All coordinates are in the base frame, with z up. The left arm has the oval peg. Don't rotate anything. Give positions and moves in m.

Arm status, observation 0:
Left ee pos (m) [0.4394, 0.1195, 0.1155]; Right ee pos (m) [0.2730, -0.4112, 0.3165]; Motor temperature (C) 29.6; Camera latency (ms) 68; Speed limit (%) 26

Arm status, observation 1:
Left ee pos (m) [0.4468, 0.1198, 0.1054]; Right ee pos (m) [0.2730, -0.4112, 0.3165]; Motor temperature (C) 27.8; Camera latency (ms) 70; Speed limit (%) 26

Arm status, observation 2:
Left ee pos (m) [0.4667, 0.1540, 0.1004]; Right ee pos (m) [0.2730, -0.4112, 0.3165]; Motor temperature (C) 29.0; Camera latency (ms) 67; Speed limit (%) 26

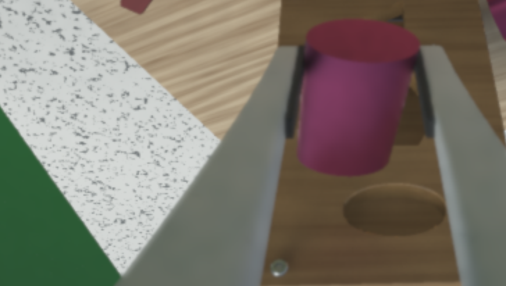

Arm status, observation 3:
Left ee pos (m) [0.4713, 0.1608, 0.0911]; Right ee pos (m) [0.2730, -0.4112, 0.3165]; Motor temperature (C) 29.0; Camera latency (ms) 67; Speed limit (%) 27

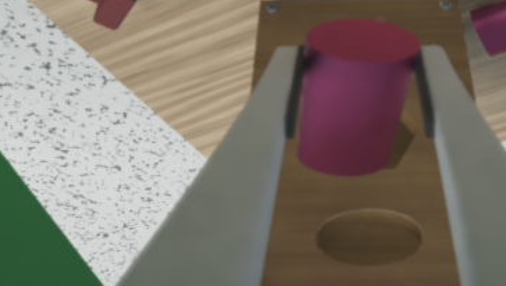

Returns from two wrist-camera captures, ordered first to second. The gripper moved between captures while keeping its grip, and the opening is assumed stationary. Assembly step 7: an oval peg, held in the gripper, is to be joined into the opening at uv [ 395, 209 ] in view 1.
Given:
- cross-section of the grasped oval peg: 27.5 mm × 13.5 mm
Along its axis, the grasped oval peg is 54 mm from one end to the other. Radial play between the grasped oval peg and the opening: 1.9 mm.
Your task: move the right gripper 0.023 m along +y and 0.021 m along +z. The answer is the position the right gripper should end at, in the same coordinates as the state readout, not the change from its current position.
[0.2730, -0.3882, 0.3375]

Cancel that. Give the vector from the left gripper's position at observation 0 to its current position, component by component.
[0.0319, 0.0413, -0.0244]
